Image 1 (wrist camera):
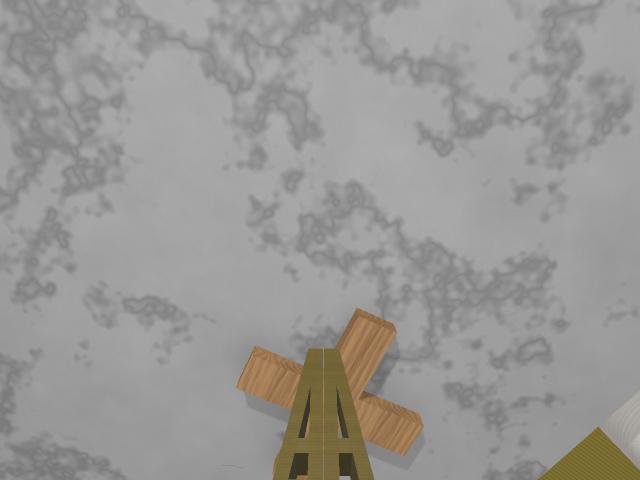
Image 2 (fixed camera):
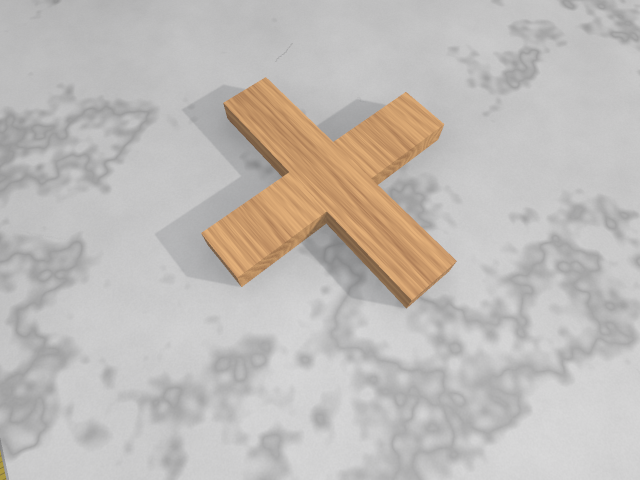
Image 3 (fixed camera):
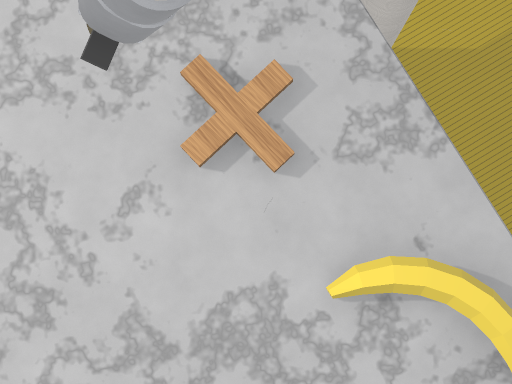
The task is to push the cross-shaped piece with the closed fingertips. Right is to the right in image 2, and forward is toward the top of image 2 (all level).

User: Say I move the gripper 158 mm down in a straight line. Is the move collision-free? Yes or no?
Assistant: No
